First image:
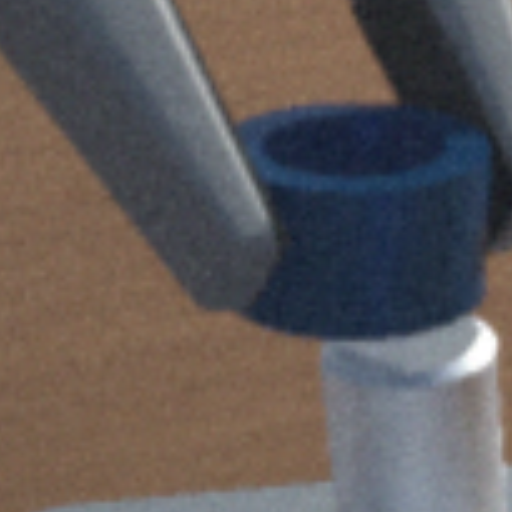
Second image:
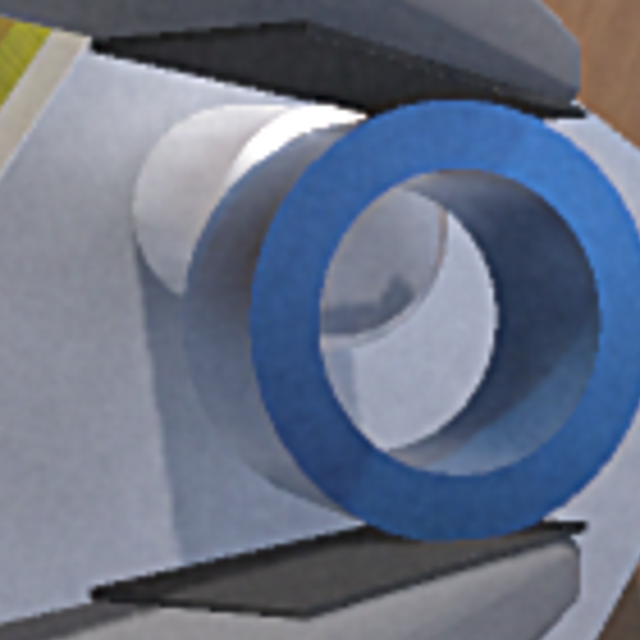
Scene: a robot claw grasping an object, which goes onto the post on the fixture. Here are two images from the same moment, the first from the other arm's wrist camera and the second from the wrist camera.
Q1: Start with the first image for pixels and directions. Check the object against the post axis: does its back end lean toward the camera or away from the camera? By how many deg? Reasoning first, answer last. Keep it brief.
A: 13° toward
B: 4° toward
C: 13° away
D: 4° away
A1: Leading end at (355, 290)
10 mm back along its center line: (354, 206)
If it were straight, that would be at (347, 209)
The difference has a component of 2.6 px away from the camera
At about 3.81 px/mm, that's 2.6 / 3.81 = 0.7 mm
Its back end leans asin(0.7 / 10) = 4° that way, so its leading end points toward the camera
Answer: D
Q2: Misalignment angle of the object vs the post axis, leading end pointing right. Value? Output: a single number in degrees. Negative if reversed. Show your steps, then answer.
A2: Leading end at (355, 290)
10 mm back along its center line: (354, 206)
If it were straight, that would be at (347, 209)
The difference has a component of 7.3 px right
At about 9.15 px/mm, that's 7.3 / 9.15 = 0.8 mm
Its back end leans asin(0.8 / 10) = 5° that way, so its leading end points left
Answer: -5
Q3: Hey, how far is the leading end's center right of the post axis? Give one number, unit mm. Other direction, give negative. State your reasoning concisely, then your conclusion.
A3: Leading end at (355, 290), post at (406, 337)
Gap along the axis ≈ 8.0 mm
Pushed straight on, it lands at (361, 353)
Its miss has a component of 46.9 px left
Scale that way ≈ 8.88 px/mm
Offset = 46.9 / 8.88 = 5.3 mm
Answer: -5.3
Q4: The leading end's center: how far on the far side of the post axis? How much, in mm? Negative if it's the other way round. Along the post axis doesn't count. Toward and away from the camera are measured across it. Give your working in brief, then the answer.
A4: The first image: leading end at (355, 290), post at (406, 337)
The second image: leading end at (374, 317), post at (341, 231)
Let g be the gap along the axis, d the offset away from the first image's camera, and s the offset to the right in the first image
s ≈ -5.3 mm
In the first image it looks 5.7 mm out along the axis: 0.89 g + 0.46 d = 5.7
In the second image it looks 3.7 mm out along the axis: 0.36 g - 0.88 d + 0.32 s = 3.7
Solving: g = 7.9 mm, d = -2.9 mm
Answer: -2.9
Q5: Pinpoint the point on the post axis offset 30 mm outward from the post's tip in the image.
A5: (385, 95)
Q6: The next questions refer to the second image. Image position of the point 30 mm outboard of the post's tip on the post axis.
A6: (508, 265)
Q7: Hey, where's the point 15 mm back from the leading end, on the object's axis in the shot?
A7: (453, 321)
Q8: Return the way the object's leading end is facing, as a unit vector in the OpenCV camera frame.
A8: [-0.48, -0.02, 0.88]
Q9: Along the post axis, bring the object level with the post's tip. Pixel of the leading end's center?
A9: (337, 305)
